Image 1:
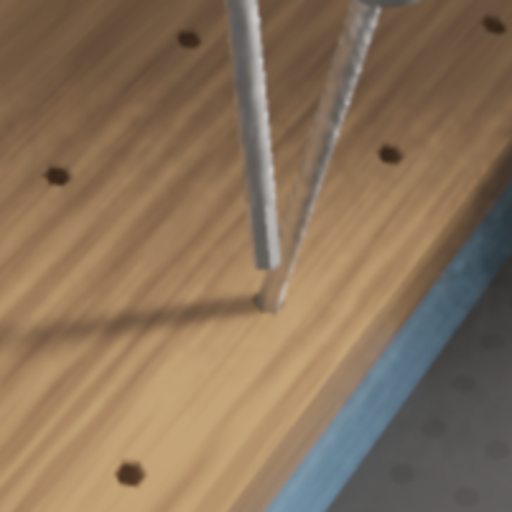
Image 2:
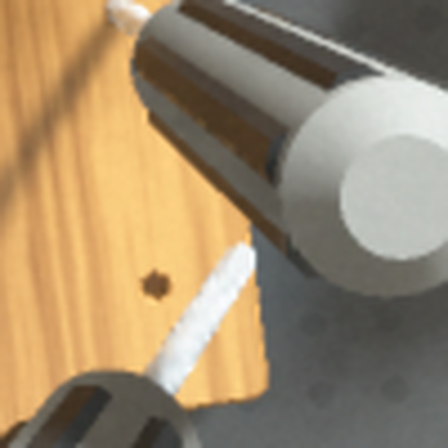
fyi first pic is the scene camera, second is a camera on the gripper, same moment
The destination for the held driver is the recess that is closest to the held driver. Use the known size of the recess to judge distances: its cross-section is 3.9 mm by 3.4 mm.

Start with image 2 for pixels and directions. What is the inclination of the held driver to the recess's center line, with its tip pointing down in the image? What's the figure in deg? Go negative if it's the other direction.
-2.4
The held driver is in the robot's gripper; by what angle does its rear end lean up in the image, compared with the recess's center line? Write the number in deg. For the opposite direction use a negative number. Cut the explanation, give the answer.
-2.4
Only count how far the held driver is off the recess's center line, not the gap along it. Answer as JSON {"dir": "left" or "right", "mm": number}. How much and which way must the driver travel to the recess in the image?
{"dir": "left", "mm": 4}
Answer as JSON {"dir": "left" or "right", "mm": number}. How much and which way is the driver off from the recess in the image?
{"dir": "right", "mm": 4}
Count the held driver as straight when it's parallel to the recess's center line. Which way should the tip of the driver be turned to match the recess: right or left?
Left
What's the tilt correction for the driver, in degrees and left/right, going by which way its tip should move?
18.3° left
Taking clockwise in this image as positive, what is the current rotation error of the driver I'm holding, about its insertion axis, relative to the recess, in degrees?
+9.4°
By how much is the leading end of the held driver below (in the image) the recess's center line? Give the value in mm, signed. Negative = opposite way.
-11
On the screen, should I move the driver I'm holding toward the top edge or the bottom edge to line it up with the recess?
bottom
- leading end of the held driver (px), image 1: (266, 262)
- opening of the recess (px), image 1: (128, 473)
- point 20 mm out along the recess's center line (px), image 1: (155, 380)
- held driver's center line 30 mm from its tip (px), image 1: (246, 59)
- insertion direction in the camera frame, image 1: [-0.21, 0.67, 0.71]
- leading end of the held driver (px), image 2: (241, 257)
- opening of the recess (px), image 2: (155, 288)
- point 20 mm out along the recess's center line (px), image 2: (178, 323)
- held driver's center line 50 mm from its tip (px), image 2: (157, 385)
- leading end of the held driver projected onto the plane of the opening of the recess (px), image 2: (188, 200)
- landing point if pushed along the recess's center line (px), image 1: (208, 442)
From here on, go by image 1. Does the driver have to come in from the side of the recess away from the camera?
Yes
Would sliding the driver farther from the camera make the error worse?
Yes
